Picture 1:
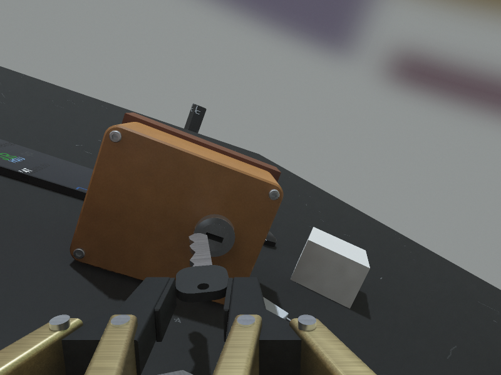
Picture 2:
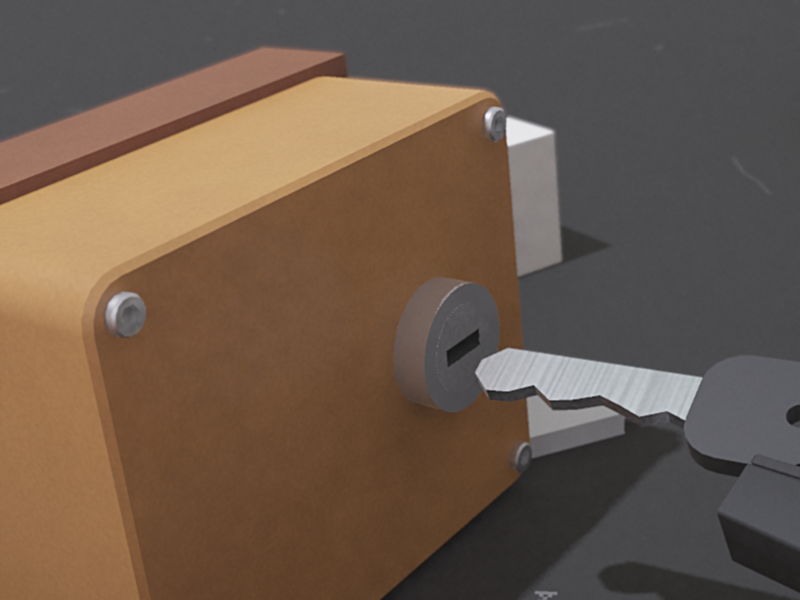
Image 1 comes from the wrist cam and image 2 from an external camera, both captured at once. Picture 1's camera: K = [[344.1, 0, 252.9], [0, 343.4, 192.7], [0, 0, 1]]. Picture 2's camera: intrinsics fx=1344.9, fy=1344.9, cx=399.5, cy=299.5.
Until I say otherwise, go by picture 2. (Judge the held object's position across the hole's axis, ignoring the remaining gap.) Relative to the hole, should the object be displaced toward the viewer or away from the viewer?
Away from the viewer
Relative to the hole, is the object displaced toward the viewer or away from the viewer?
Toward the viewer
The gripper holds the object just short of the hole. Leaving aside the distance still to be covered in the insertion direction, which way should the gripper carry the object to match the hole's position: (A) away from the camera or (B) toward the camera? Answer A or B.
A
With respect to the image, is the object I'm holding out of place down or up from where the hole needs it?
down
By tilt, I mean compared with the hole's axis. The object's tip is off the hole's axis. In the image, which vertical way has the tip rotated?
Down
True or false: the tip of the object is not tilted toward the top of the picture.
True
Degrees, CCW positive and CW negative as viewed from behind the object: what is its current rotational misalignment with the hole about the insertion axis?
22°
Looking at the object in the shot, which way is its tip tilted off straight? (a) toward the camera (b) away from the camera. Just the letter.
a
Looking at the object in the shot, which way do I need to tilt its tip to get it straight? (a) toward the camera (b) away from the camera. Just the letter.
b
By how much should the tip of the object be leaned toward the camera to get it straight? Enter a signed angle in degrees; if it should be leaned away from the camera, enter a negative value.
-5°
